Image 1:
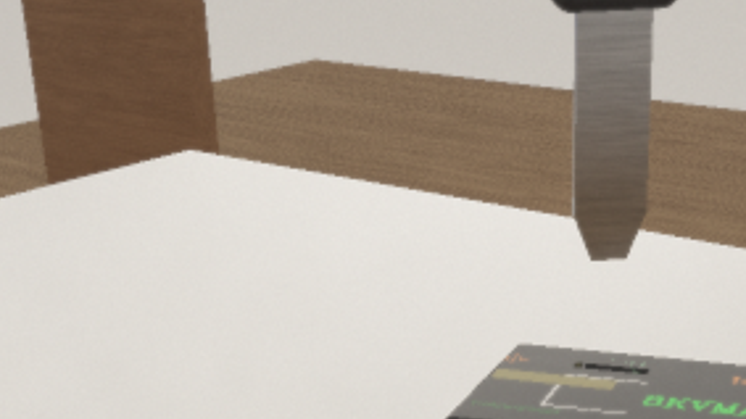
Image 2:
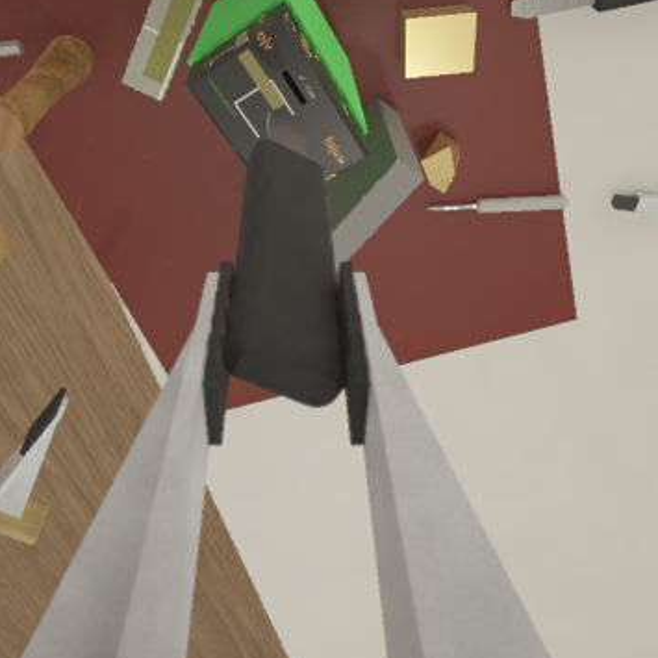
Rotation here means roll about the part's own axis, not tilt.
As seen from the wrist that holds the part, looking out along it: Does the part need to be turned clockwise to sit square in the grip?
no
